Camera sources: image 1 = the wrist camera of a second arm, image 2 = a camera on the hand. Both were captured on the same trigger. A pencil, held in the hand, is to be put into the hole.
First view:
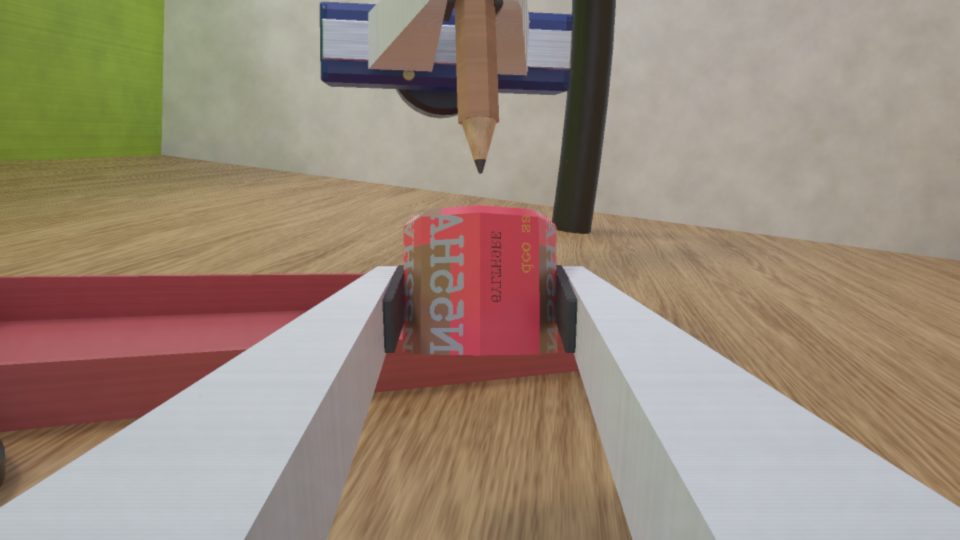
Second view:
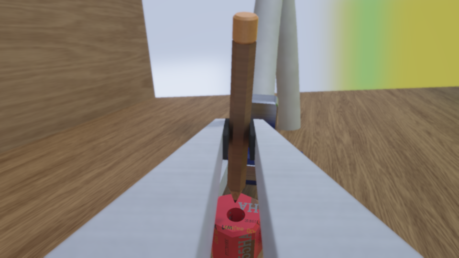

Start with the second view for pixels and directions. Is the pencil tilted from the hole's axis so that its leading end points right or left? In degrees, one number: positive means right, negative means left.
-2

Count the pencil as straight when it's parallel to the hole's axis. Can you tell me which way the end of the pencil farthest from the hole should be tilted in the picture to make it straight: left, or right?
Left

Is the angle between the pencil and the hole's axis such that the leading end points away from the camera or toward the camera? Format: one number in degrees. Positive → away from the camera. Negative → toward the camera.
1
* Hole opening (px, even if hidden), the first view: (478, 219)
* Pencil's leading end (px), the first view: (480, 173)
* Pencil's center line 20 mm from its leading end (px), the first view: (477, 96)
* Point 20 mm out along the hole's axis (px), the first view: (478, 140)
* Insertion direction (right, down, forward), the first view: [0.00, 1.00, -0.09]
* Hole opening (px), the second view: (235, 214)
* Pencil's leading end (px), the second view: (235, 202)
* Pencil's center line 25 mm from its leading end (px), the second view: (237, 170)
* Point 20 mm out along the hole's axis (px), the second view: (236, 190)
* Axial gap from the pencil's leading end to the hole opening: 12.0 mm
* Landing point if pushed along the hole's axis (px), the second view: (235, 216)
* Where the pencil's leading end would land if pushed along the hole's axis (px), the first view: (480, 220)

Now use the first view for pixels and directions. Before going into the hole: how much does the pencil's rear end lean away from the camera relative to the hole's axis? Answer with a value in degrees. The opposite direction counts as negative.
1

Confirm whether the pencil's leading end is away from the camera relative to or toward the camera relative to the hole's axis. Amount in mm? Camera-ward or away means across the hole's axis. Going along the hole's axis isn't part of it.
1.2 mm away
